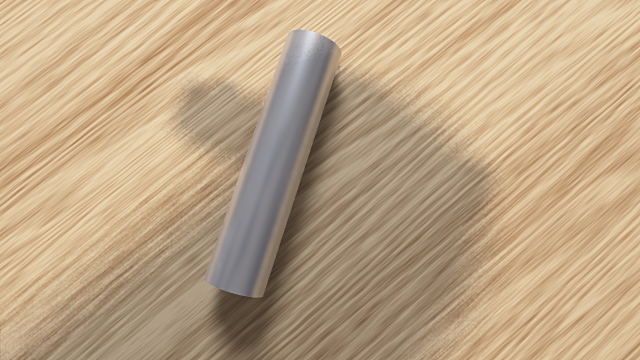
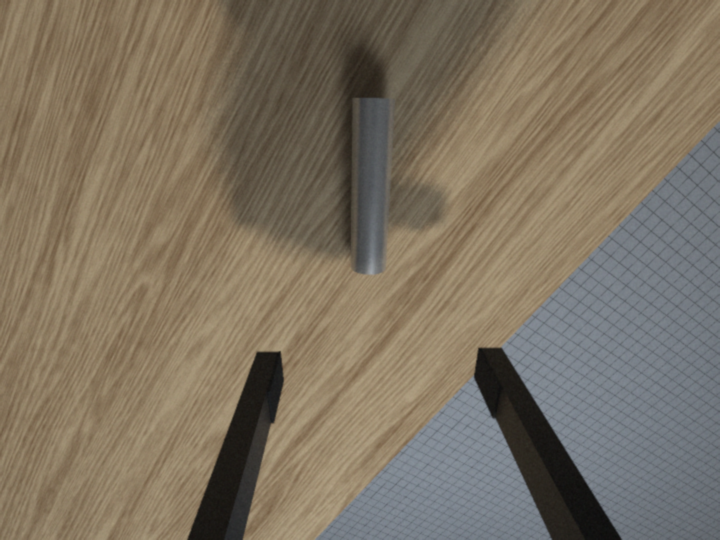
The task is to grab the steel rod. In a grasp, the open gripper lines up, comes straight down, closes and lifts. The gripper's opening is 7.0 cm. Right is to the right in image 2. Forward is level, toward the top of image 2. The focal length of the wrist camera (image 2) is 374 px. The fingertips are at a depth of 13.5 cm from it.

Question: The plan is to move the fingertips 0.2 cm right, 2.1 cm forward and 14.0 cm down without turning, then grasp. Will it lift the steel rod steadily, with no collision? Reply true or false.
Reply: true

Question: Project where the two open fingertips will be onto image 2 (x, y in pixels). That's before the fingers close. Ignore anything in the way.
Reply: [316, 208] and [419, 207]

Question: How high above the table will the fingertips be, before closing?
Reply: 0.8 cm
